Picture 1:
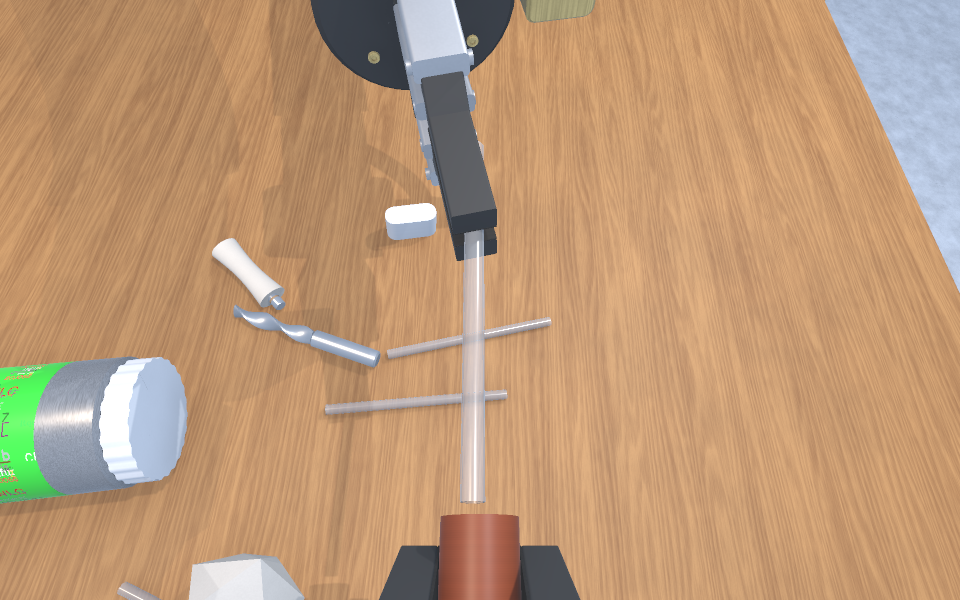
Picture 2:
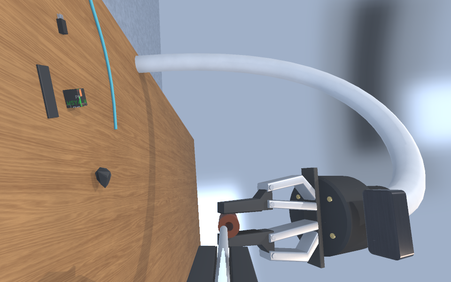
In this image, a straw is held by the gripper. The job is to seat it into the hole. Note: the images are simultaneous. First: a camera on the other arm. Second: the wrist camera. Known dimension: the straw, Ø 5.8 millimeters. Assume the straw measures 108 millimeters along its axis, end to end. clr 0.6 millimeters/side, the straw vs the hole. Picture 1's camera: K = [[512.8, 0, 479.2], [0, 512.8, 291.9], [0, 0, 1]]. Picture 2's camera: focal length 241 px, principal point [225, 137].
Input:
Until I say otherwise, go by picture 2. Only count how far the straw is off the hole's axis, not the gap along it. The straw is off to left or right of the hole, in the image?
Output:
Left
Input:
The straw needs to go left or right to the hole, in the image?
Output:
Right
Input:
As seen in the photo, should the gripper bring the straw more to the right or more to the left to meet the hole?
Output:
It should bring it more to the right.
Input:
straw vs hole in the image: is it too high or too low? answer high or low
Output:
low
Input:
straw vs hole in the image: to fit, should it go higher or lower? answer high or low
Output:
high
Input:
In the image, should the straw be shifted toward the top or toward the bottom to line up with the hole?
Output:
Toward the top
